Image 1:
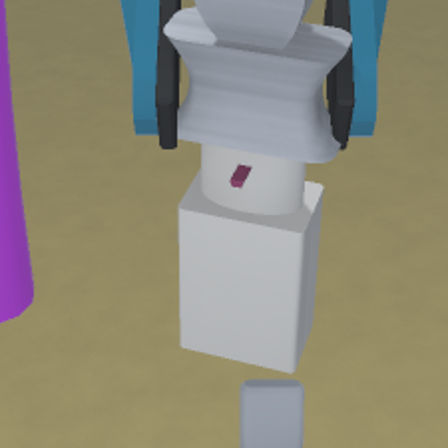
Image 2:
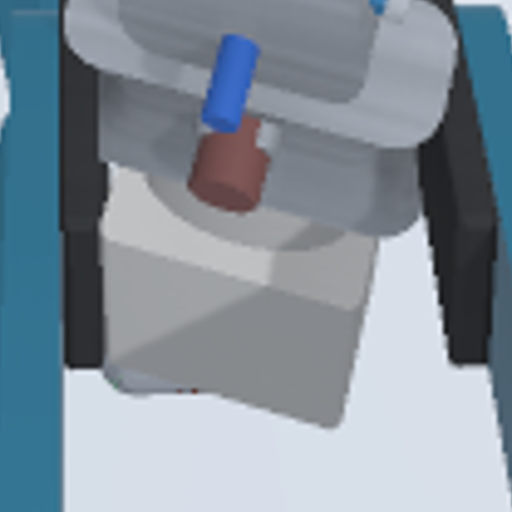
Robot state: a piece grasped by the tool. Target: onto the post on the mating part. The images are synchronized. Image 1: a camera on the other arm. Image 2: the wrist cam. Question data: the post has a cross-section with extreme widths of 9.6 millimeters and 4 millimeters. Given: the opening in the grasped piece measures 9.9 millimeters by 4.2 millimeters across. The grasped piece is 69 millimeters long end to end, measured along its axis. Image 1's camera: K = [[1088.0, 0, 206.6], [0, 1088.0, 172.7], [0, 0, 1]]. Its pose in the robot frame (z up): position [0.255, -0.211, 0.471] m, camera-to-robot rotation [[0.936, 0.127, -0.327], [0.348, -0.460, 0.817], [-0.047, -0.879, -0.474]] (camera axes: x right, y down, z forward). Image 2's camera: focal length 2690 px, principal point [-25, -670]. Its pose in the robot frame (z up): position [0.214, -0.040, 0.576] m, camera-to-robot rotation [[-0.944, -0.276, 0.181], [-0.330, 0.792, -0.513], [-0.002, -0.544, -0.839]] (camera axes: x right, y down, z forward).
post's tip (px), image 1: [272, 383]
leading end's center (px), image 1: [247, 335]
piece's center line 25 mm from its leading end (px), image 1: [251, 195]
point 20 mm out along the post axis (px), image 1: [274, 257]
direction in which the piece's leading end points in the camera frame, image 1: [0.00, 0.83, 0.56]
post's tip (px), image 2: [183, 362]
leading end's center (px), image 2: [240, 319]
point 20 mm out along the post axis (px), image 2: [192, 374]
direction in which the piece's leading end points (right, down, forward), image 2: [0.05, 0.63, 0.78]
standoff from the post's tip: 9.0 mm
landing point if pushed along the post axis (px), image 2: [233, 316]
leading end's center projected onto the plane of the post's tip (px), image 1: [246, 392]
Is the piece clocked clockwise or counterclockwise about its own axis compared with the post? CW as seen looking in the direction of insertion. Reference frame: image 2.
clockwise
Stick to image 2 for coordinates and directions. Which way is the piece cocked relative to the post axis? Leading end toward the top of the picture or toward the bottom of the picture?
down
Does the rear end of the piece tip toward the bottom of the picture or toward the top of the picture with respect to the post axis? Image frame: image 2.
up
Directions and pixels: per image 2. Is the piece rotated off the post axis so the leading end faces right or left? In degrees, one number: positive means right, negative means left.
1
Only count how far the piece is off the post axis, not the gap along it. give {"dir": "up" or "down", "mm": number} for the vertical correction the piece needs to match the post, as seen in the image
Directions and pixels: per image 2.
{"dir": "down", "mm": 3.2}
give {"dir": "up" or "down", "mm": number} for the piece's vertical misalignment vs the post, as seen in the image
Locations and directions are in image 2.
{"dir": "up", "mm": 3.2}
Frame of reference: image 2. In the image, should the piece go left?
Yes
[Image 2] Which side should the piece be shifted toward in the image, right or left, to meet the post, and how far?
Left, 3.9 mm
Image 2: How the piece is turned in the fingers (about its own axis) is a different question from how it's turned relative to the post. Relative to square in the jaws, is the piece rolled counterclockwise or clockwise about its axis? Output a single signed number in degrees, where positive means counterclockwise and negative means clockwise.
-17
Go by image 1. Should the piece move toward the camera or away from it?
away
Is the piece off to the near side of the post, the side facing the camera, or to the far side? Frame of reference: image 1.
near
